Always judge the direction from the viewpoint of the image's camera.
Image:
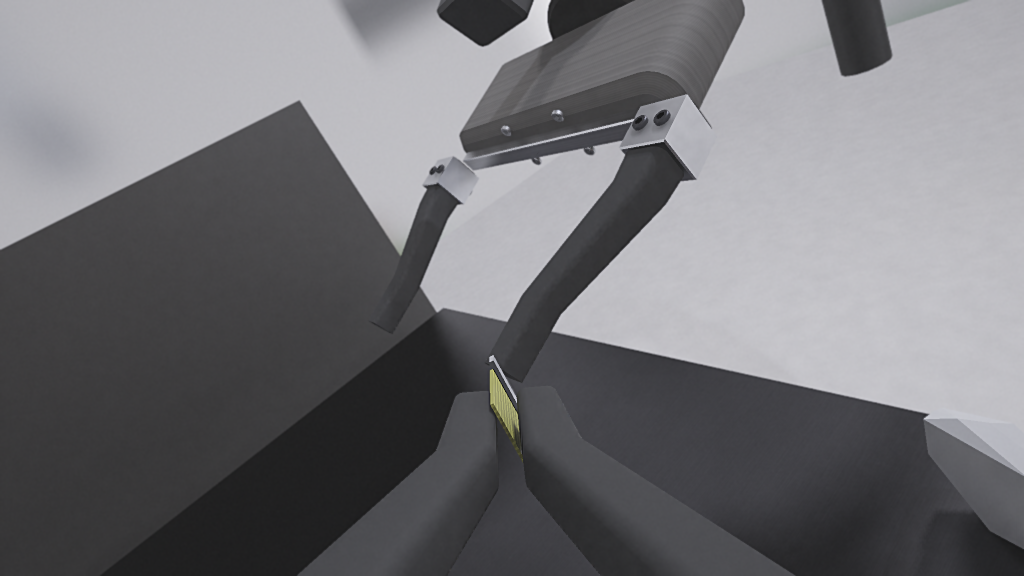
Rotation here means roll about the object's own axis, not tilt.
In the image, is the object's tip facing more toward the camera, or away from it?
away
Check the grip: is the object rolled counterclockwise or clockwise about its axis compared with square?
counterclockwise
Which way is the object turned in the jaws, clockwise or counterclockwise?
counterclockwise
